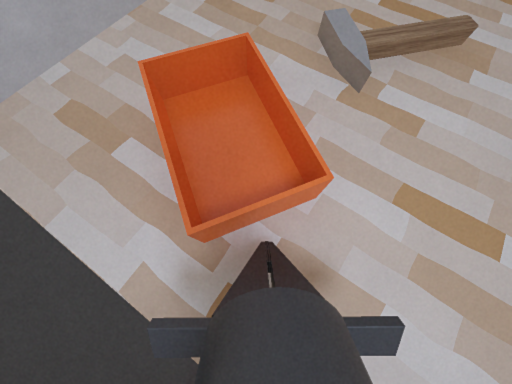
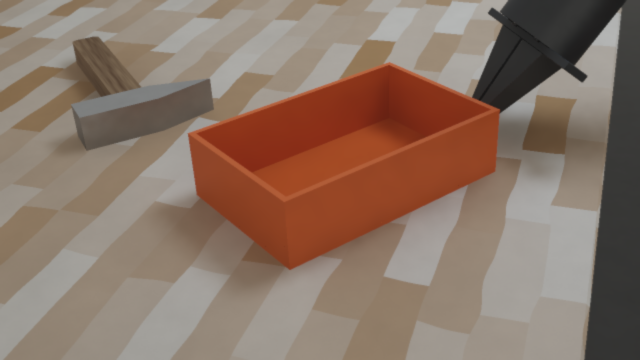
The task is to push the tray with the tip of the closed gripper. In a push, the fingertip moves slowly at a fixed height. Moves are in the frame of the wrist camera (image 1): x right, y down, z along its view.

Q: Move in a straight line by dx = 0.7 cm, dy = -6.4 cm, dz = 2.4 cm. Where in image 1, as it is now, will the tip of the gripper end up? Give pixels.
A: [272, 173]

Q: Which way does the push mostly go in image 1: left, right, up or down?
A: up

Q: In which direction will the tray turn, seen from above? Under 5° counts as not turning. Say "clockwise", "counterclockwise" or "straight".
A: counterclockwise
